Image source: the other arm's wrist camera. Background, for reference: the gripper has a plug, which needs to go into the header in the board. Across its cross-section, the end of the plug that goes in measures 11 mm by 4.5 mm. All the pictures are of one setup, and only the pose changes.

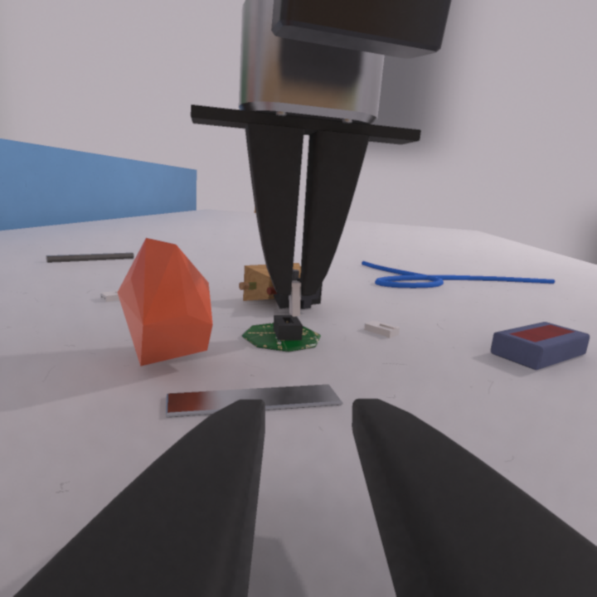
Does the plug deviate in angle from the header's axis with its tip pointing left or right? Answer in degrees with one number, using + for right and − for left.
5.1
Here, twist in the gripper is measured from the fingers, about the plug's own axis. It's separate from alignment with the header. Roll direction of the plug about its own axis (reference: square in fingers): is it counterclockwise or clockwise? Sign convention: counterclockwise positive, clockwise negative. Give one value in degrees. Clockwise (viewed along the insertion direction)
-0.2

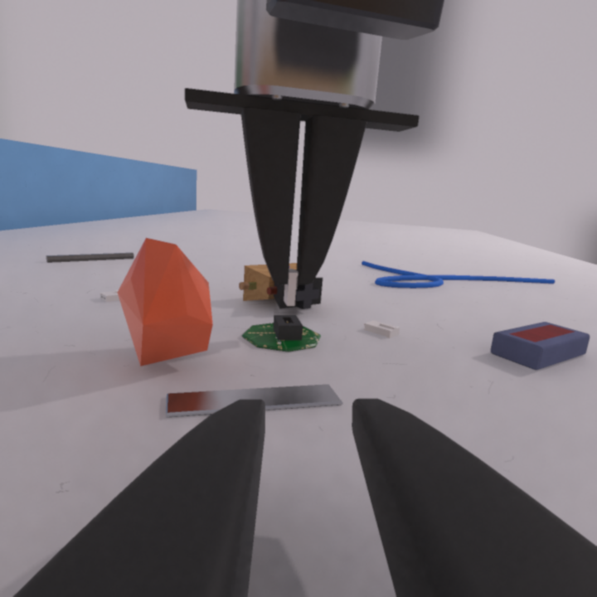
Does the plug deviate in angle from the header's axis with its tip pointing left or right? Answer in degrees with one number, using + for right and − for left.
0.0
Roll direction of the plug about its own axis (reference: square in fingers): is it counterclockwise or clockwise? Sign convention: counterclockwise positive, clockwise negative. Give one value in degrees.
0.0

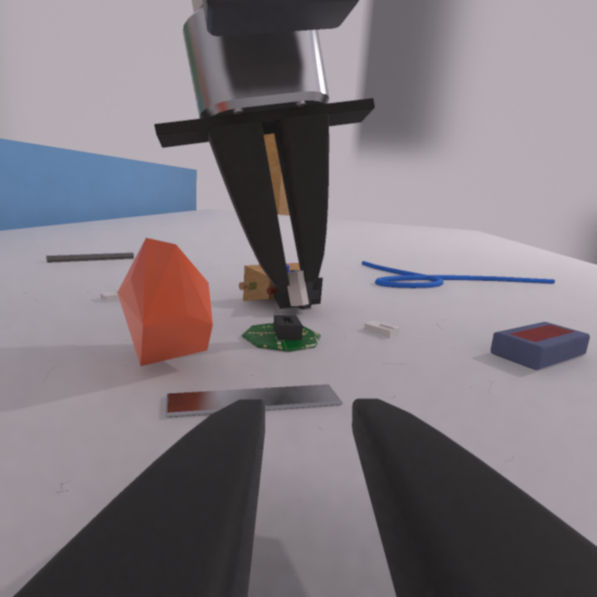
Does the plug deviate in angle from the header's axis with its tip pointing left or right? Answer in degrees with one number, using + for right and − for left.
14.4
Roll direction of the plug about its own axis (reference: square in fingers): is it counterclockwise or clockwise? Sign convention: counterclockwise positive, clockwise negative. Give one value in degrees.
31.0

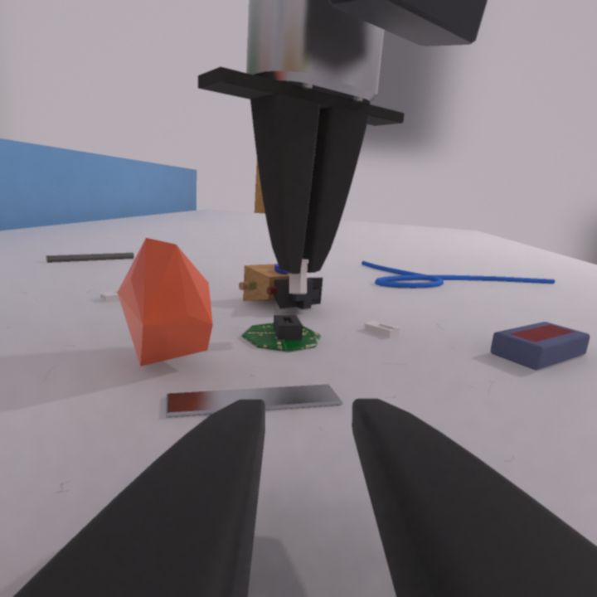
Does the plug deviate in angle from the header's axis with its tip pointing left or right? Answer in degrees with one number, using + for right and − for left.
3.0
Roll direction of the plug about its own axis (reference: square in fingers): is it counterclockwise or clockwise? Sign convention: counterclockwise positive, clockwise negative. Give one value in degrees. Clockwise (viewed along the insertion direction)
1.2

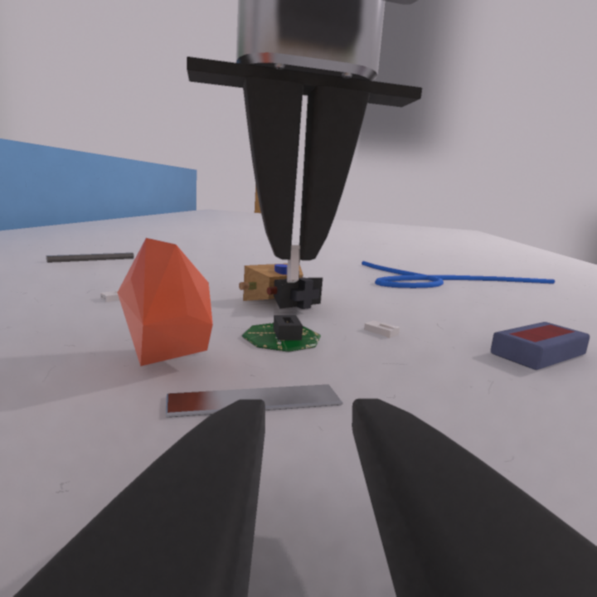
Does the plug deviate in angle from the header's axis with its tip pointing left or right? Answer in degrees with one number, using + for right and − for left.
3.1
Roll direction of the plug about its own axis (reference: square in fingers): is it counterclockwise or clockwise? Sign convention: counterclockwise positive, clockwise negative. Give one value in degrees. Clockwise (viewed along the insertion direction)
0.1

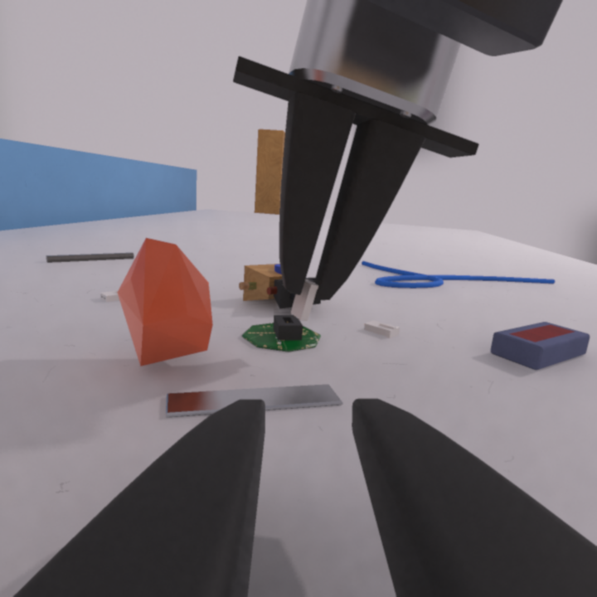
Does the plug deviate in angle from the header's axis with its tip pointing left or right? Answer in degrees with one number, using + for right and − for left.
-11.4
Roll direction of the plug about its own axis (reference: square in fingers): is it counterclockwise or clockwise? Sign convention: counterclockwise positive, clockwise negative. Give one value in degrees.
18.7

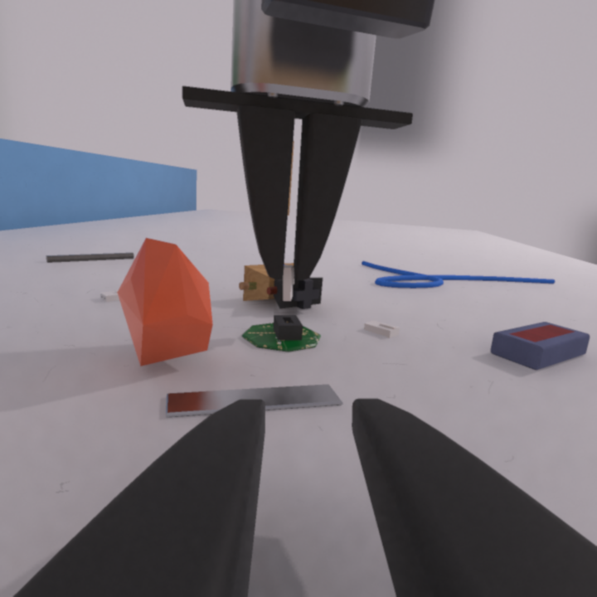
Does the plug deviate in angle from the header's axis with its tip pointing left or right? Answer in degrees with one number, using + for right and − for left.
3.5
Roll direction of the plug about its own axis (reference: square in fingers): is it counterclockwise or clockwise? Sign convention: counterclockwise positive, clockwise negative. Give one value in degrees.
-15.0

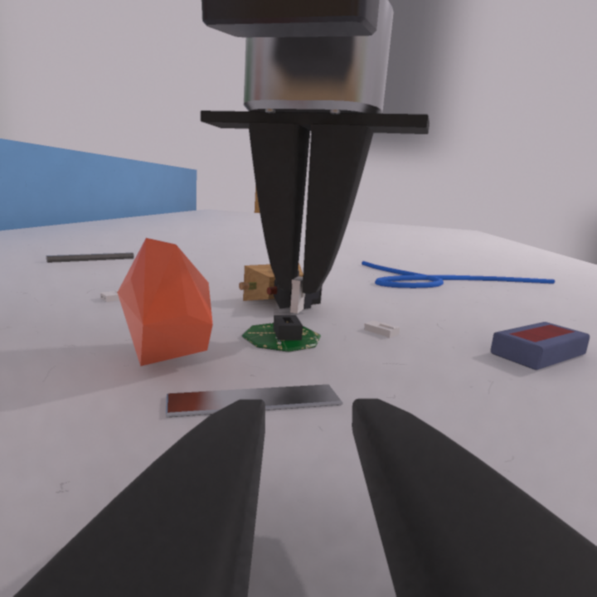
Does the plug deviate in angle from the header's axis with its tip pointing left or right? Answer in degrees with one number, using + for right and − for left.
-0.3
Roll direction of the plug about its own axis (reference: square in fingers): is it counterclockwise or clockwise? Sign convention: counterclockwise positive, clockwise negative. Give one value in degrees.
0.0
